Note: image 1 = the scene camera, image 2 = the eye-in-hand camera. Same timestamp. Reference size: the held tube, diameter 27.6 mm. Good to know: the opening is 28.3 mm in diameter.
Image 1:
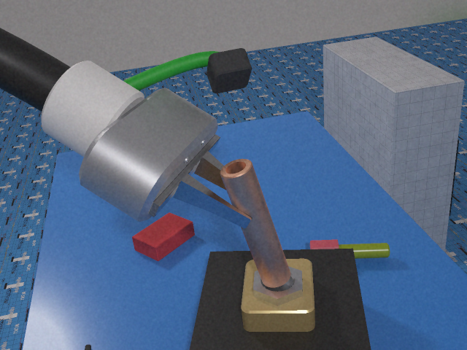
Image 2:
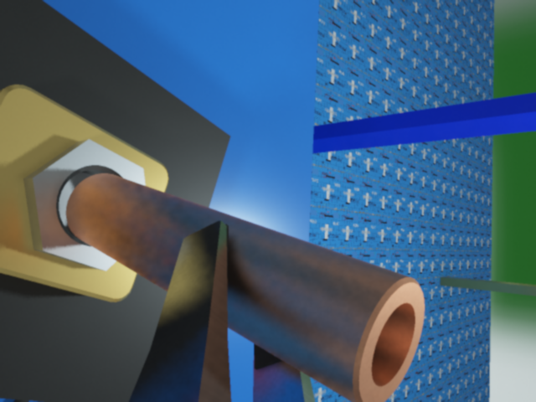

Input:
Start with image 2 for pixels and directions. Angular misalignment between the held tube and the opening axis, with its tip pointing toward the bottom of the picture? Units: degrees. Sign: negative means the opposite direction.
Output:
-13

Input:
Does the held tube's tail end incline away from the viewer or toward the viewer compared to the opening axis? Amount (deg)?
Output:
1° toward
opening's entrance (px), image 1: (277, 280)
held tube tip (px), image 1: (276, 276)
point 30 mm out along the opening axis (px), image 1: (276, 253)
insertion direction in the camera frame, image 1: [0.09, 0.88, 0.47]
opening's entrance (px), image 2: (97, 205)
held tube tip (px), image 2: (102, 208)
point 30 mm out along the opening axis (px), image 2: (141, 205)
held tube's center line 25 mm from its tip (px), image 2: (136, 224)
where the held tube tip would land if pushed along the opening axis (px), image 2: (96, 208)
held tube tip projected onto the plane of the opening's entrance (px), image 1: (276, 280)

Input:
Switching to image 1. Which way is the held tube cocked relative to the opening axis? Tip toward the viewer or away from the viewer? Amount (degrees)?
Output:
3° away

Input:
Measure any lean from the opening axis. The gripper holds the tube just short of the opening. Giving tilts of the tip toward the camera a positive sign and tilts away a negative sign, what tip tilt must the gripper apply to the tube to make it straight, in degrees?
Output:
+3°

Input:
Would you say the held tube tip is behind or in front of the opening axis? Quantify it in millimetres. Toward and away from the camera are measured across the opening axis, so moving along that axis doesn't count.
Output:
0.1 mm in front
